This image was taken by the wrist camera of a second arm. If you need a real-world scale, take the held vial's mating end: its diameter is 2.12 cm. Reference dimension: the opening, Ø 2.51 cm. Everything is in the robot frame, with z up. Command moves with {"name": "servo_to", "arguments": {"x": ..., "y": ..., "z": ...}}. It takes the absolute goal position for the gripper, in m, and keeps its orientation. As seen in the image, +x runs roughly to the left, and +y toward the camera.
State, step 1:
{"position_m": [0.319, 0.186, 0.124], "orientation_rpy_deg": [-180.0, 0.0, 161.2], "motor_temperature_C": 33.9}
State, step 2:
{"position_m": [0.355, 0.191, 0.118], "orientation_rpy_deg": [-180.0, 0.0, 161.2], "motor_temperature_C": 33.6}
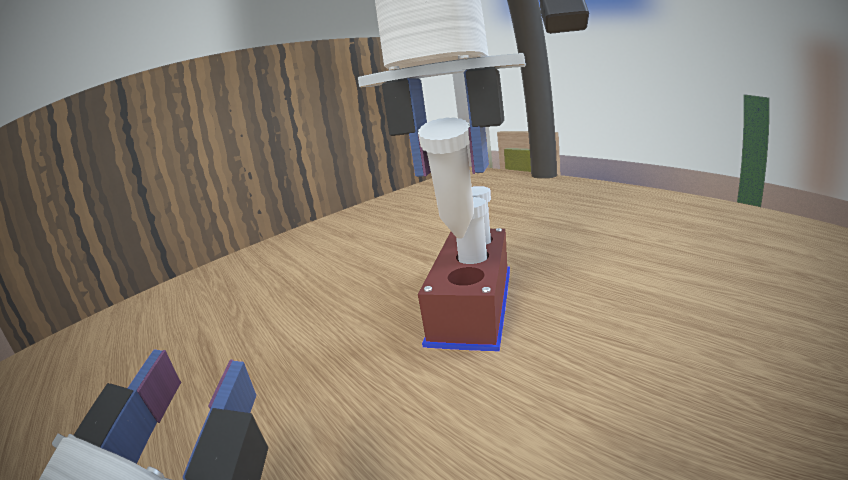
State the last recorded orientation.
[-180.0, 0.0, 161.2]

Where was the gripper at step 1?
[0.319, 0.186, 0.124]
